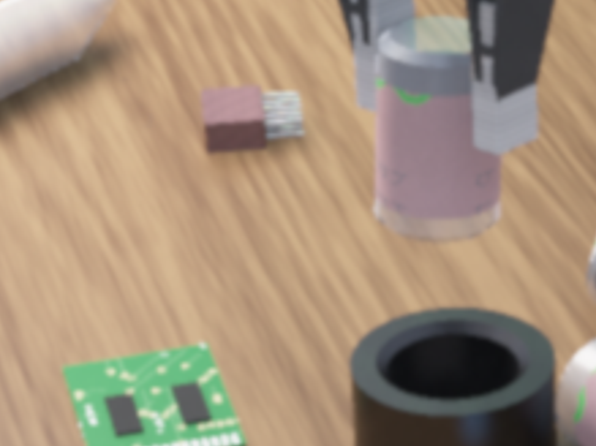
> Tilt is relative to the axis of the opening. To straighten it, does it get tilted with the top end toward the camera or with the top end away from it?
Top toward

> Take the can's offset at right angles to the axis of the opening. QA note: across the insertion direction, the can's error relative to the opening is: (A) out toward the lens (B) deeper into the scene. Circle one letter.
A

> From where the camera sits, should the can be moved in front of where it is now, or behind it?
behind

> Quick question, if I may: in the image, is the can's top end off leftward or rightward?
It is off 3° rightward.

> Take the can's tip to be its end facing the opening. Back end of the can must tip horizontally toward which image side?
Left

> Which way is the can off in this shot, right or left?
It's off to the left.

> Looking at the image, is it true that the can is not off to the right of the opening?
Yes
